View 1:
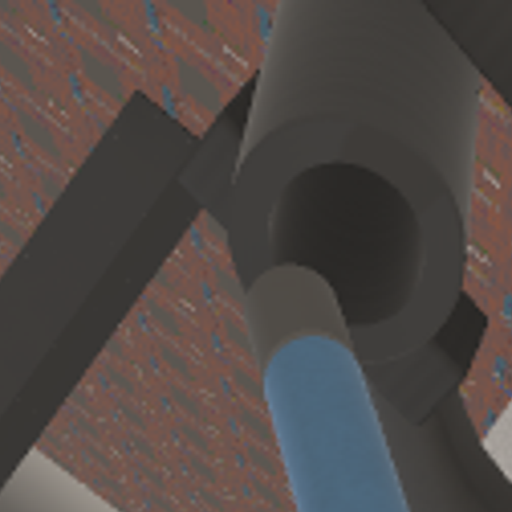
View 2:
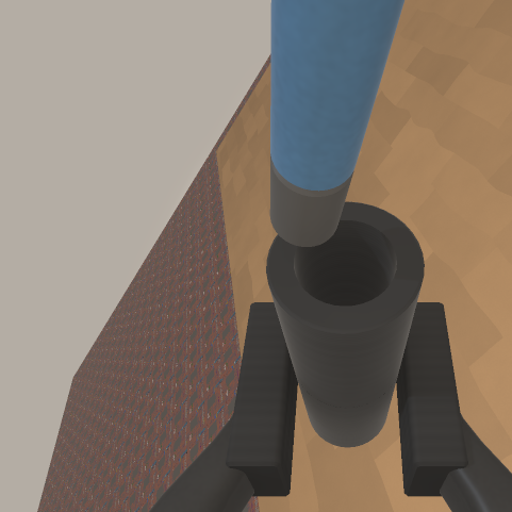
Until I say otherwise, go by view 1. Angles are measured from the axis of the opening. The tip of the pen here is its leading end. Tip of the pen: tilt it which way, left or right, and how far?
14° to the right
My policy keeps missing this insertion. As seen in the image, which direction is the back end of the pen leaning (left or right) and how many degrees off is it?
Right, 14 degrees
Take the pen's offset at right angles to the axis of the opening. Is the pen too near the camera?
No
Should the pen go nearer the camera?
Yes
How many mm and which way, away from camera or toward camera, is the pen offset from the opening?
3 mm away from the camera.
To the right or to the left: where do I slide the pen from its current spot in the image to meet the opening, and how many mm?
To the right, 4 mm
